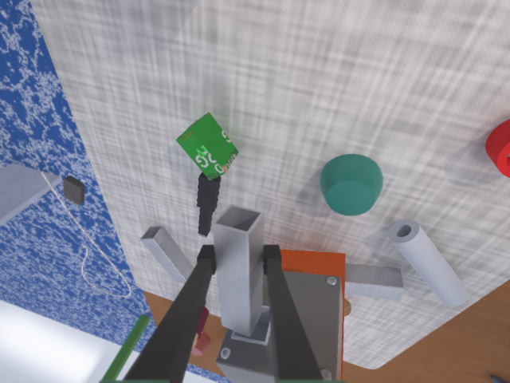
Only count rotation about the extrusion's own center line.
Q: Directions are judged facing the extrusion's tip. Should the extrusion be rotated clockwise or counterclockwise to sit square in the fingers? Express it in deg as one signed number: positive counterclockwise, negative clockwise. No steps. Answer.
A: -23

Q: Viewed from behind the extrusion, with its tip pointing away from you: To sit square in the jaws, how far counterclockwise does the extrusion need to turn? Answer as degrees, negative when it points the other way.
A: 23

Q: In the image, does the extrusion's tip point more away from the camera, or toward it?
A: away

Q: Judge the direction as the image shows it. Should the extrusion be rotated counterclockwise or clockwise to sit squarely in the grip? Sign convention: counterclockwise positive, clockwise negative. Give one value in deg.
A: 23
